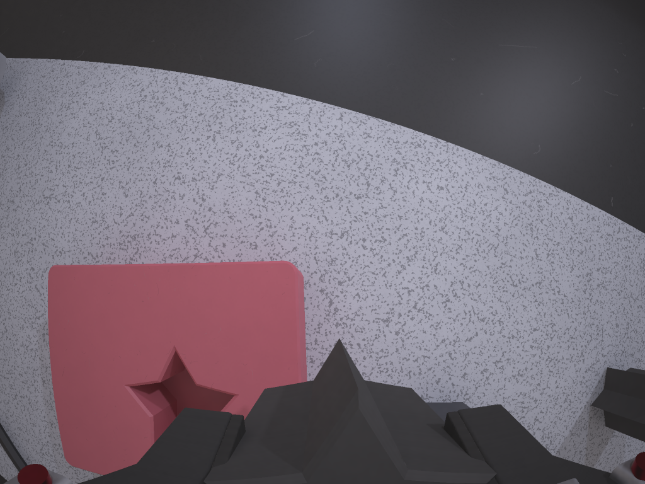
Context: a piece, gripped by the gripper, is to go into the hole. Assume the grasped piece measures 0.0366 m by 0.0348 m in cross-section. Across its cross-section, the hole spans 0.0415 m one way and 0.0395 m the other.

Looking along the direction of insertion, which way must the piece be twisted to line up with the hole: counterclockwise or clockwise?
counterclockwise
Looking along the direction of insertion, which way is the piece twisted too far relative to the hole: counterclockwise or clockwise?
clockwise
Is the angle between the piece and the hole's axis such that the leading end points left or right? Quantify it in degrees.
0 degrees
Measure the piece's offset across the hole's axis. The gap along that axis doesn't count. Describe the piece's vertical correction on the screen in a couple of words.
Move it down
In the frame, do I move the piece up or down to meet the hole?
down
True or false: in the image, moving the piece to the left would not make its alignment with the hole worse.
True
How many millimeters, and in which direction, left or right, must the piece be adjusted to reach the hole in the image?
54.3 mm, left
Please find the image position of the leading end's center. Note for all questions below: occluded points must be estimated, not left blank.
(338, 411)
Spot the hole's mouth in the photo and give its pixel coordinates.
(179, 410)
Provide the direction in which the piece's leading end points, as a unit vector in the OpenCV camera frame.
[0.00, 0.15, 0.99]
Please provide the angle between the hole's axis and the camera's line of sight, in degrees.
30 degrees
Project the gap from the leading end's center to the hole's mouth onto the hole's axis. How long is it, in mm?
27.5 mm
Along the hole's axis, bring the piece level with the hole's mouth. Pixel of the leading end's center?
(334, 385)
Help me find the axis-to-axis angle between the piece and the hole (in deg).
0 degrees
